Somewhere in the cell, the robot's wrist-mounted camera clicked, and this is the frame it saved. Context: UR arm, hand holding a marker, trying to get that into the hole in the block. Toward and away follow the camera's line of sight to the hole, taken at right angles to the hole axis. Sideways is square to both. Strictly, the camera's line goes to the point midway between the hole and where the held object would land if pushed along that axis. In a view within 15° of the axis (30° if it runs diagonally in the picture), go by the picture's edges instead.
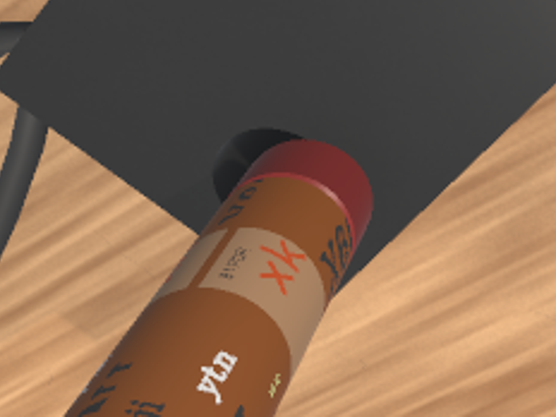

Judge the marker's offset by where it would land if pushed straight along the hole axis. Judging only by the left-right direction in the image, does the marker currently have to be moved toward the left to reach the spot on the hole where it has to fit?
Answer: Yes
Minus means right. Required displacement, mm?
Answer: 3.9 mm
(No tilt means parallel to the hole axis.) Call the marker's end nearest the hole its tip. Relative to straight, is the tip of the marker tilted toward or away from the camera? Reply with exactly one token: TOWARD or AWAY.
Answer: AWAY
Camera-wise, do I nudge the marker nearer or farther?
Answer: farther
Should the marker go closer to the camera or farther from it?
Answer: Farther
